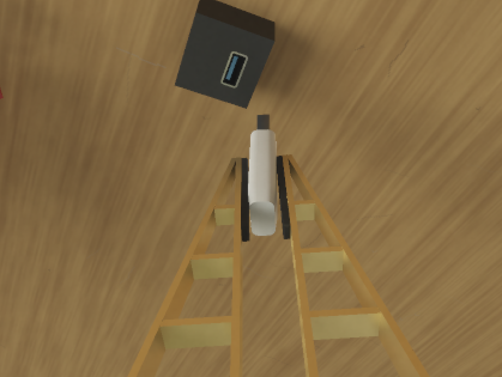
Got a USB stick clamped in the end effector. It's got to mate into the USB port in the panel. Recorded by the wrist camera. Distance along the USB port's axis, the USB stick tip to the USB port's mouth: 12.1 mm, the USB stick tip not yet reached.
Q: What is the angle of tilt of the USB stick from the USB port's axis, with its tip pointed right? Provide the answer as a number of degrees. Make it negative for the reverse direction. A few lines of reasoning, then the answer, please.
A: Tip at x=264, y=128
30 mm back along its center line: x=263, y=183
If it were straight, that would be at x=263, y=183
The difference has a component of 0.0 px left
At about 3.17 px/mm, that's 0.0 / 3.17 = 0.0 mm
Its back end leans asin(0.0 / 30) = 0° that way
Final answer: 0

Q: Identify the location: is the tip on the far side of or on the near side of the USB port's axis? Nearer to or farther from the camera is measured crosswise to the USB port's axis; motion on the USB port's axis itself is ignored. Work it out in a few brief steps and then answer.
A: Tip at x=264, y=128, USB port at x=234, y=70
Gap along the axis ≈ 12.1 mm
Pushed straight in, it lands at x=264, y=109
Its miss has a component of 37.4 px to the far side
Scale that way ≈ 2.38 px/mm
Offset = 37.4 / 2.38 = 15.7 mm
Final answer: Far side

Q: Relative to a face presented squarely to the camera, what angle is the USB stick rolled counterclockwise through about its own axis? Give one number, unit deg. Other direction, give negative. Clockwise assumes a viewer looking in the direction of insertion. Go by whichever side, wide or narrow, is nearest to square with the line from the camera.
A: 3

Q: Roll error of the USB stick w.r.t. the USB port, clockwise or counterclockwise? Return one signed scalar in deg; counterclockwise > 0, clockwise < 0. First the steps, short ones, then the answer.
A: Across its tip, its midline runs from x=257, y=128 to x=270, y=128
Matched to the USB port, that would run from x=258, y=126 to x=270, y=130
So it's rolled about 23° counterclockwise
Final answer: 23

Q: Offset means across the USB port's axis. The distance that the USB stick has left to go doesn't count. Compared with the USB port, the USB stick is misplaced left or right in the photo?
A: Right

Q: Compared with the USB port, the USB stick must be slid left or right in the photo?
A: Left

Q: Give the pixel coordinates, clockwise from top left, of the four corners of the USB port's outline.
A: x=233, y=52, x=246, y=57, x=235, y=86, x=222, y=82

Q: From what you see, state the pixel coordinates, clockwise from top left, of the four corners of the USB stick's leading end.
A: x=257, y=114, x=269, y=113, x=271, y=141, x=258, y=141

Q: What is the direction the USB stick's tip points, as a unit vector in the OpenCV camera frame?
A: [0.00, -0.66, 0.75]
